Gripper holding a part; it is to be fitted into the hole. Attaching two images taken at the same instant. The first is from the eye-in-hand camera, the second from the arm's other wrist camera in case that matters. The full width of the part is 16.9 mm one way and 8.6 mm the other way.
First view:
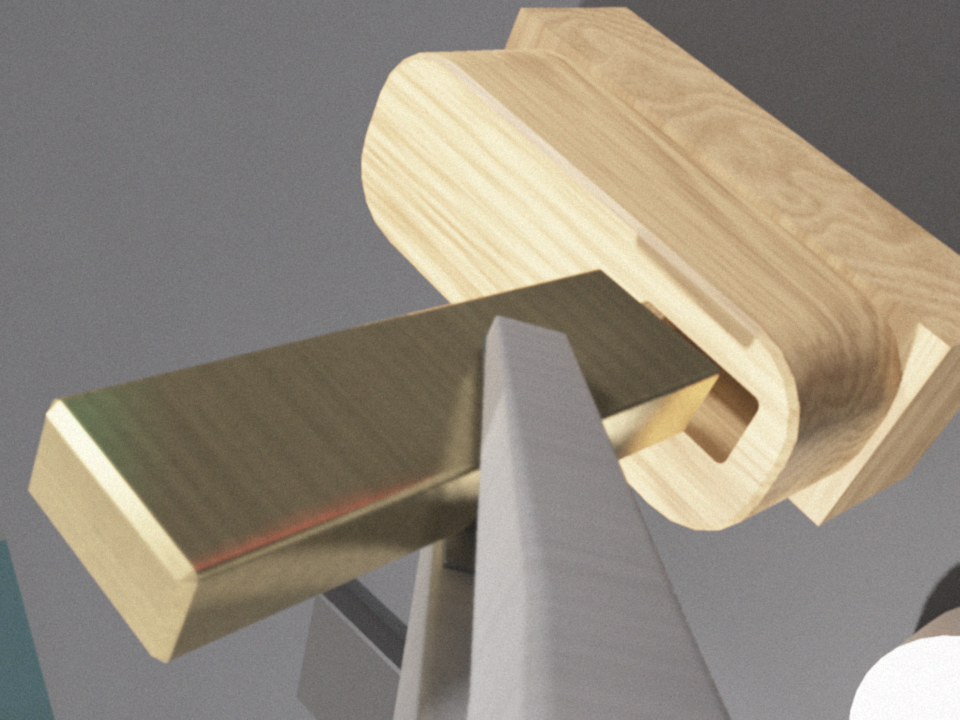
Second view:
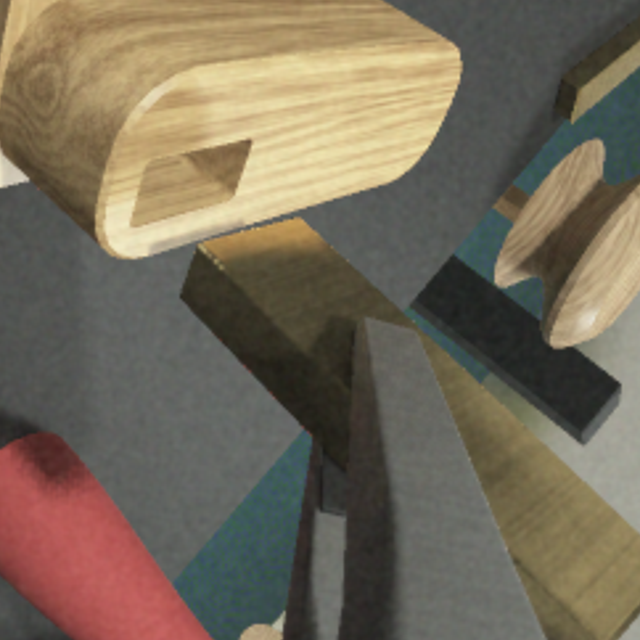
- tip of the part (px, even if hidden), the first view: (642,348)
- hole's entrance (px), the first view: (682,381)
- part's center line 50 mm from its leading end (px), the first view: (241,484)
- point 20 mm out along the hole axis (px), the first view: (556,425)
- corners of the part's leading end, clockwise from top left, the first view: (603,274), (716,370), (682,423), (575,328)
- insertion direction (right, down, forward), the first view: [0.71, -0.19, 0.68]
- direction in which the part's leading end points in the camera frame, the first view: [0.66, -0.19, 0.73]
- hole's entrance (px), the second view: (193,181)
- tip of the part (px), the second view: (237,253)
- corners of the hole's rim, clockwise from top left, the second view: (146,161), (254,137), (233,199), (127,229)
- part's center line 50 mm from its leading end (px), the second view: (546,554)
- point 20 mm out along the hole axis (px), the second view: (311,277)
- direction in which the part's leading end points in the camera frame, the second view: [-0.67, -0.65, 0.36]
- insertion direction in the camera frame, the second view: [-0.72, -0.60, 0.34]
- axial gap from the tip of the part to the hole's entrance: 8.4 mm
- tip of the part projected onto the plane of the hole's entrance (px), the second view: (192,215)
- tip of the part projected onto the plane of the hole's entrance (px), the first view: (692,332)
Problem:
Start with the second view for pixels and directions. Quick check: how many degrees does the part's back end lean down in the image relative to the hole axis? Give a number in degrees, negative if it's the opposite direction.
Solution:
3.9
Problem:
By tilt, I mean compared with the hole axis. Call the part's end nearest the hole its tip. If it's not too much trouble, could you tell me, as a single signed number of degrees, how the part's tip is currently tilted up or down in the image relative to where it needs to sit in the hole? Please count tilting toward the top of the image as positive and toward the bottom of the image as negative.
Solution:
+3.9°
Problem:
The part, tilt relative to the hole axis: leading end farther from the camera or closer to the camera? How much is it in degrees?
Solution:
farther, 0.8°
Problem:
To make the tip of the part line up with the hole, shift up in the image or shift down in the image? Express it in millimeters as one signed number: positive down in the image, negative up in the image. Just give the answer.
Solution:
-3.2
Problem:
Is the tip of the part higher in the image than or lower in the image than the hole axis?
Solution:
lower
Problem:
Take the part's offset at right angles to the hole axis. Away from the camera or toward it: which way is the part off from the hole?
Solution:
away
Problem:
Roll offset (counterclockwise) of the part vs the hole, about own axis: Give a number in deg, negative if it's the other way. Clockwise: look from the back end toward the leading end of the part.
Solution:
0.2
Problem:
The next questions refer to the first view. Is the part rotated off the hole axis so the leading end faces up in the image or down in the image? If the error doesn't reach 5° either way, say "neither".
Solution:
neither
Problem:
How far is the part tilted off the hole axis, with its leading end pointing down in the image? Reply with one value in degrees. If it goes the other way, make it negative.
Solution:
-1.0
